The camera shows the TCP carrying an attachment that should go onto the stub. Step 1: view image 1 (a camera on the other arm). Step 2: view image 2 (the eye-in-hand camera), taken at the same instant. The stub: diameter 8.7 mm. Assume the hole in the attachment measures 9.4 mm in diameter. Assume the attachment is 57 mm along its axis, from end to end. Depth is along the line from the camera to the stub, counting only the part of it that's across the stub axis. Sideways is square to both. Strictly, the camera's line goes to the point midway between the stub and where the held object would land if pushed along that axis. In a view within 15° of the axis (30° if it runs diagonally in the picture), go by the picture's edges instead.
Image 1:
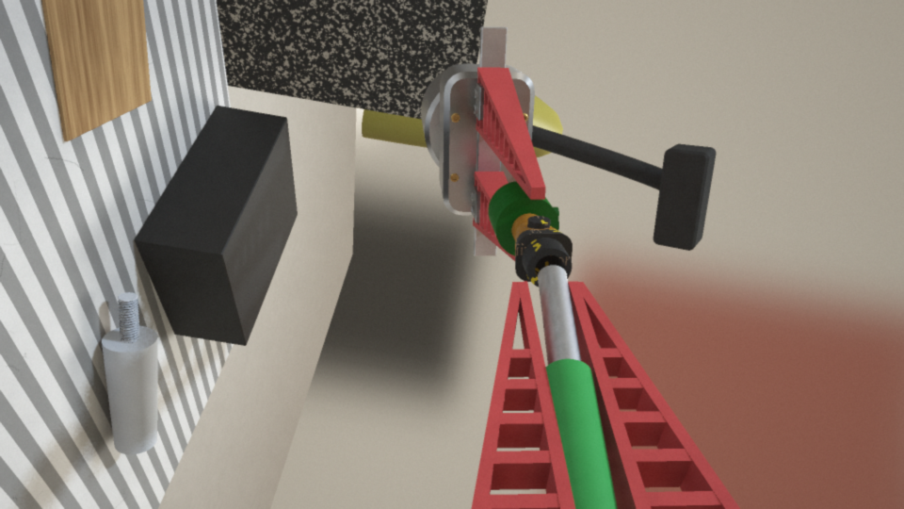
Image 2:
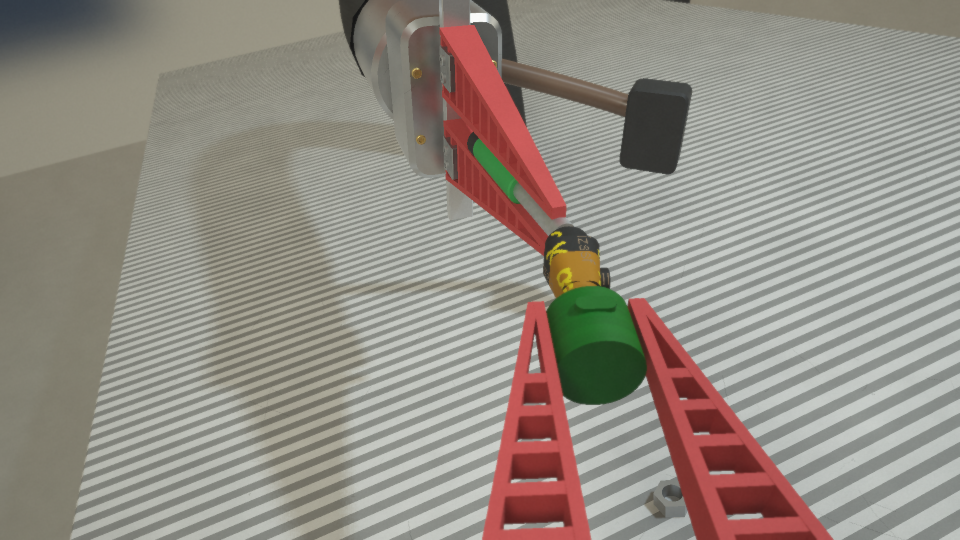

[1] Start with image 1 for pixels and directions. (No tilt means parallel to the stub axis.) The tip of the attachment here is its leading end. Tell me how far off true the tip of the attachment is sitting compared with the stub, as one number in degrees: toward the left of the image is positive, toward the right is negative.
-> -9°
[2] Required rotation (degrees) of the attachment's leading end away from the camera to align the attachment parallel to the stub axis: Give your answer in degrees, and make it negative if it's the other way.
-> 13
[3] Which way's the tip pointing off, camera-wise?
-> Toward the camera.
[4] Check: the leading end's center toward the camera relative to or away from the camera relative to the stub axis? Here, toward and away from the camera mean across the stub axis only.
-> away
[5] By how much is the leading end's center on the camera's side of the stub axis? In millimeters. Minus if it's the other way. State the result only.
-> -2
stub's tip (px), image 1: (552, 276)
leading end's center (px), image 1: (549, 268)
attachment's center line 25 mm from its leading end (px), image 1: (533, 239)
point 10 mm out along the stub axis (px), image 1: (549, 256)
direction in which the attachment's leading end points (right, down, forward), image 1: [0.08, 0.40, -0.91]
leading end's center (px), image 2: (566, 244)
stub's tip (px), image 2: (564, 235)
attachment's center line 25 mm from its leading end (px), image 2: (579, 293)
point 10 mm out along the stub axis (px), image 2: (577, 249)
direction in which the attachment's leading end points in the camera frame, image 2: [-0.04, -0.62, 0.79]
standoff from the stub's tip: 6 mm
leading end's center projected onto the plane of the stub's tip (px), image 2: (559, 236)
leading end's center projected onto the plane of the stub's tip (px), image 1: (551, 280)
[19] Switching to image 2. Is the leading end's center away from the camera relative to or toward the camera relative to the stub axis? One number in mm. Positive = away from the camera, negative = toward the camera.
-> -1
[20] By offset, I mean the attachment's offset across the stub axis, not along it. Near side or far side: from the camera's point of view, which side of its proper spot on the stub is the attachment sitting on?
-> Near side
